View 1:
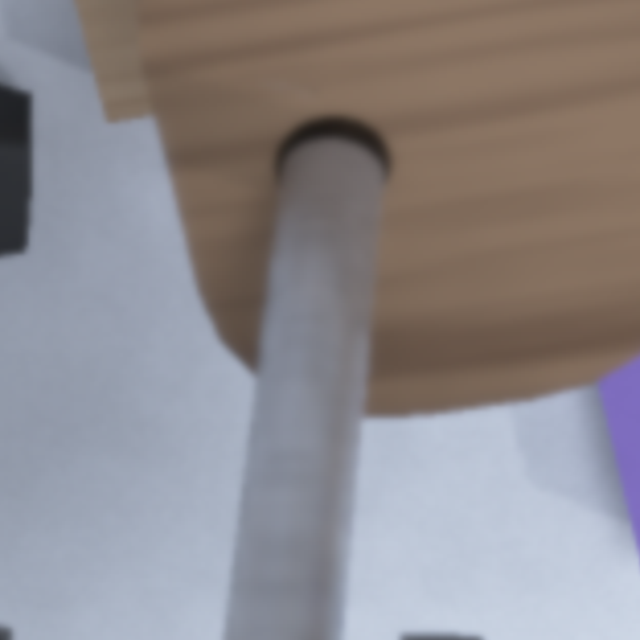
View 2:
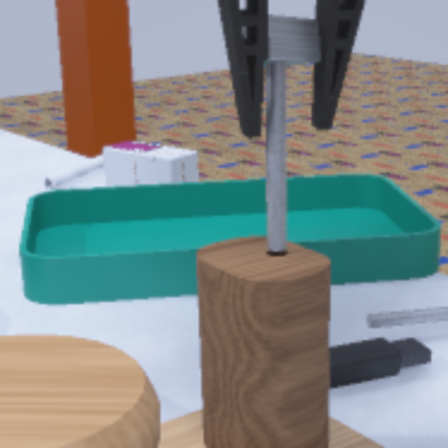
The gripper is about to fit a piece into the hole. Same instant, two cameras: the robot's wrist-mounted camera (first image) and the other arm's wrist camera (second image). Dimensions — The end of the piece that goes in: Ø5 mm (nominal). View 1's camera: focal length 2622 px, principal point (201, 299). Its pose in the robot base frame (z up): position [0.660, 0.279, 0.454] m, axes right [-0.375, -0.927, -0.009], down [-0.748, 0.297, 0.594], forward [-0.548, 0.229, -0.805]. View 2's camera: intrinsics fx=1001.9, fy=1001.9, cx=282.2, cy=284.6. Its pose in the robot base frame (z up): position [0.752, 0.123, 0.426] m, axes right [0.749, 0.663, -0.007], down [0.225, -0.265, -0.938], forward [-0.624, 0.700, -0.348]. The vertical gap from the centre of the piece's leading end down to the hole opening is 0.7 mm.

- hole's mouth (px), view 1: (332, 164)
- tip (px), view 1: (332, 176)
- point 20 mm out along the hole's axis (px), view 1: (346, 418)
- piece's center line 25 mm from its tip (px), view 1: (288, 586)
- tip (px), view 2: (276, 250)
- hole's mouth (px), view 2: (277, 252)
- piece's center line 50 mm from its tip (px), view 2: (275, 47)
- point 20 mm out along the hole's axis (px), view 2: (276, 175)
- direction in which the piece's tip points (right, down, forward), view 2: [0.01, 0.99, 0.13]
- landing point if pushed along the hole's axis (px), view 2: (276, 252)
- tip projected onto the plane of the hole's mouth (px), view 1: (332, 168)

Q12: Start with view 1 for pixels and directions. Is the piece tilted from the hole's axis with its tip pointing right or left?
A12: right

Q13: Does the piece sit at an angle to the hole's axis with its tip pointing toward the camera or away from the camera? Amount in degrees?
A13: toward, 11.1 degrees

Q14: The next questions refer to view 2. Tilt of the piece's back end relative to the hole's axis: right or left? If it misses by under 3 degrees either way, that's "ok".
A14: ok
